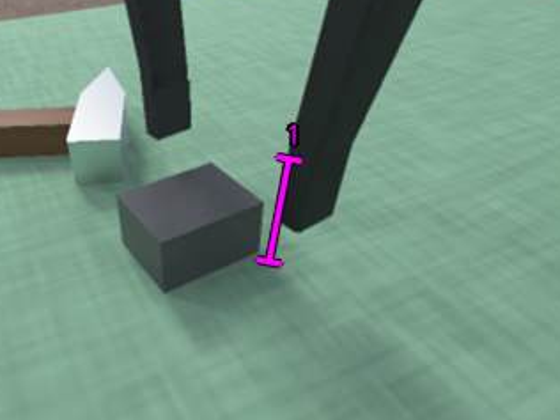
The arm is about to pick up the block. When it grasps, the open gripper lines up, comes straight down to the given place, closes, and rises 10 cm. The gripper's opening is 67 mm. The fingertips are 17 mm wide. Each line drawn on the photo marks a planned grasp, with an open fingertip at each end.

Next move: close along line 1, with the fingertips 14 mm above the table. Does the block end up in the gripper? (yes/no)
no
